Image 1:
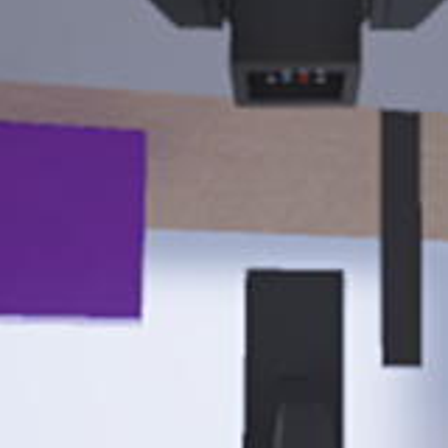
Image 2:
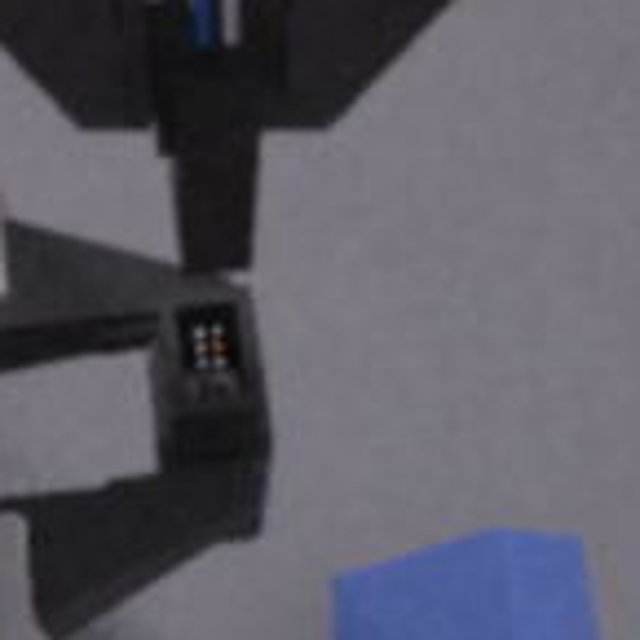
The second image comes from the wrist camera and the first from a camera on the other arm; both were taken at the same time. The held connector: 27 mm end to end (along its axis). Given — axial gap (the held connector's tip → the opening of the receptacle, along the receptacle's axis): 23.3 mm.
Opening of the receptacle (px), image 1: (295, 86)
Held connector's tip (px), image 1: (294, 275)
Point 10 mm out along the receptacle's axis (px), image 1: (295, 165)
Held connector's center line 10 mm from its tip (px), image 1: (294, 362)
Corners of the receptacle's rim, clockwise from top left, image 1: (245, 71), (346, 71), (342, 101), (248, 100)
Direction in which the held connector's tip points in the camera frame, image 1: [0.01, -0.98, 0.20]
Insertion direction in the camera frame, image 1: [0.01, -0.98, 0.20]
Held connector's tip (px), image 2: (210, 225)
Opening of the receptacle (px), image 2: (210, 348)
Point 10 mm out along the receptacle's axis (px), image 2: (211, 301)
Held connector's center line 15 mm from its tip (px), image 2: (211, 117)
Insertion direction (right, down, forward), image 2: [0.00, 0.31, 0.95]
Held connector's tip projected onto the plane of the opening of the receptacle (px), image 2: (208, 348)
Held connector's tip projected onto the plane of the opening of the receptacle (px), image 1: (295, 85)
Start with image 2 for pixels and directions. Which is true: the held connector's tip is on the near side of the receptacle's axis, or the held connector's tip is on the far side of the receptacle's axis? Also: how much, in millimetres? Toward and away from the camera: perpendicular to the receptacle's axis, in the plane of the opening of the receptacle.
0.0 mm
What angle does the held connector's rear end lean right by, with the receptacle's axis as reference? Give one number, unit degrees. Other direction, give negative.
0
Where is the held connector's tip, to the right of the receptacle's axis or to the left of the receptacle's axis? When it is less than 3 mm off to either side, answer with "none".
none
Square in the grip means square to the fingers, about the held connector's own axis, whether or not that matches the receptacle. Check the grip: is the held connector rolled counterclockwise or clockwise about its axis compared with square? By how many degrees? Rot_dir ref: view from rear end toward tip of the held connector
6° counterclockwise
